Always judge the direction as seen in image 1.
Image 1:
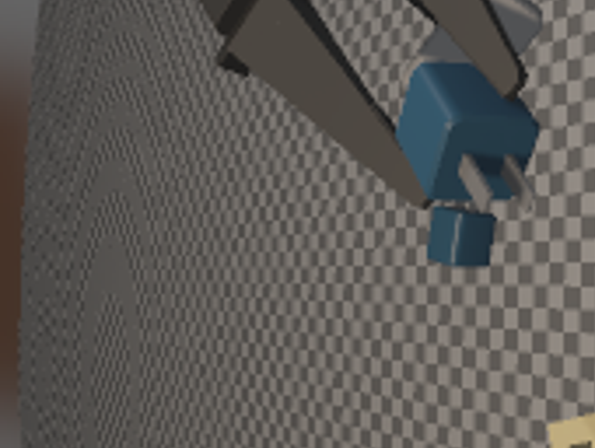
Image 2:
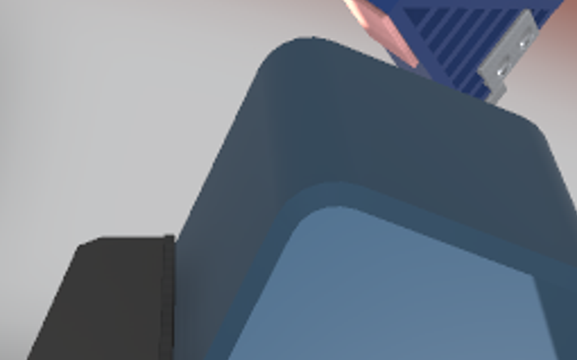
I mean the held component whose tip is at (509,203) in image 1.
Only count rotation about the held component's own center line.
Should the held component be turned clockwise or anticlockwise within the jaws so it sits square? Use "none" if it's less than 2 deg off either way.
clockwise
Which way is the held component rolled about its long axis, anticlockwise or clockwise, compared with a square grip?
anticlockwise
